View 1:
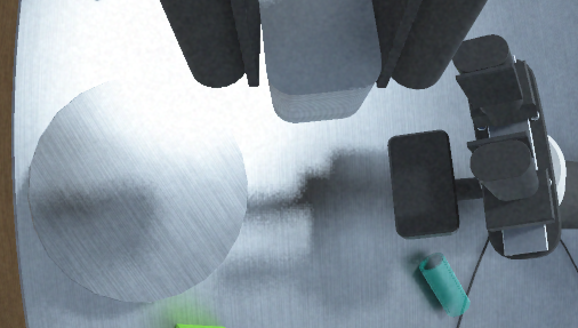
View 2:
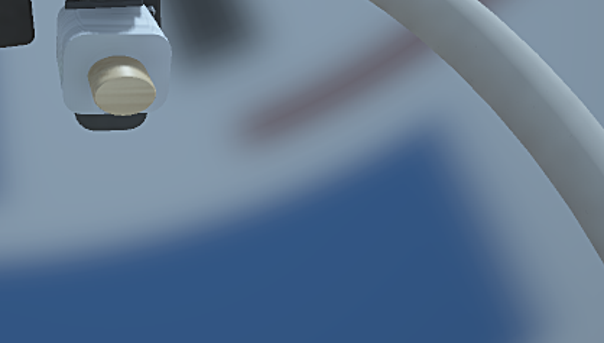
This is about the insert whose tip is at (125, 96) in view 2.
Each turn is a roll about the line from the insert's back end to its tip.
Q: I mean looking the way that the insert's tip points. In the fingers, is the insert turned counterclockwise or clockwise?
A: counterclockwise
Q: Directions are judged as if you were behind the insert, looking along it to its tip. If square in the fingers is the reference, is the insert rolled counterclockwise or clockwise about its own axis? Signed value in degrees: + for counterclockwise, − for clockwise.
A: 6
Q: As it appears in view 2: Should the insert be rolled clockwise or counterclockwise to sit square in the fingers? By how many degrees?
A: counterclockwise, 6°
